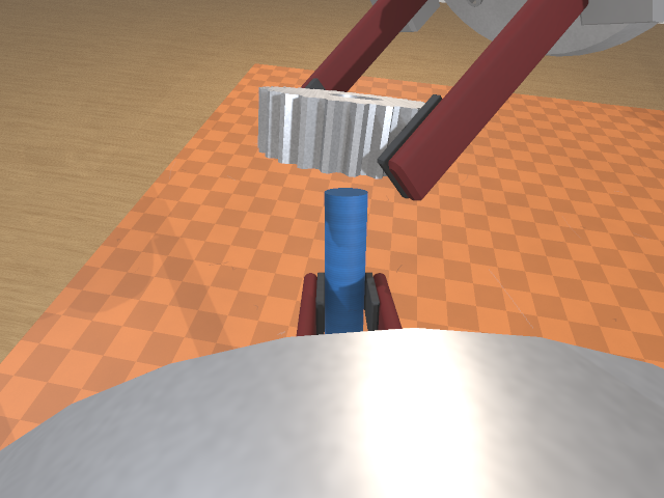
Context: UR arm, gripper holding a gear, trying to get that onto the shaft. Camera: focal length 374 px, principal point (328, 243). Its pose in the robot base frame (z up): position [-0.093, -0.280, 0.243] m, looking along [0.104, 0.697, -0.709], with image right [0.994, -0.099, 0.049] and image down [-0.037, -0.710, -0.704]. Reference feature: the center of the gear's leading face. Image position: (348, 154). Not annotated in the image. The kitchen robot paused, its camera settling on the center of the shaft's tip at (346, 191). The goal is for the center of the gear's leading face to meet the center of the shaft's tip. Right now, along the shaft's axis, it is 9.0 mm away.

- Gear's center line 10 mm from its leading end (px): (354, 108)
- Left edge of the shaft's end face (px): (324, 191)
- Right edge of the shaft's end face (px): (368, 192)
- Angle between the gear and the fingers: 43.0°
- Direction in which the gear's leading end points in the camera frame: [-0.10, 0.91, 0.41]
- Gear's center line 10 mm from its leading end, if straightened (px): (349, 108)
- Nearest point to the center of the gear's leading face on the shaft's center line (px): (346, 153)
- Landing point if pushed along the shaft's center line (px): (348, 193)

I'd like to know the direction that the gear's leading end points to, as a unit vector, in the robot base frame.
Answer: [-0.09, -0.35, -0.93]

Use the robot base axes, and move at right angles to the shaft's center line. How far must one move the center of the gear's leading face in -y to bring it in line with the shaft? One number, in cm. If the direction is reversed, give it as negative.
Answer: -0.14

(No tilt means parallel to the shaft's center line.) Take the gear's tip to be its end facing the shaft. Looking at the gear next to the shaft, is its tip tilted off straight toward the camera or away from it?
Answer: Its tip is tilted off away from the camera.

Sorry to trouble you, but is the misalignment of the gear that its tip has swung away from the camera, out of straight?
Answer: Yes

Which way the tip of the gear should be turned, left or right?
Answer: It should be turned to the right.

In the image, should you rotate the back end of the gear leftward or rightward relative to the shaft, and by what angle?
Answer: Leftward, 5.9°
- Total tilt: 7.7°
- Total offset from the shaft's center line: 0.16 cm
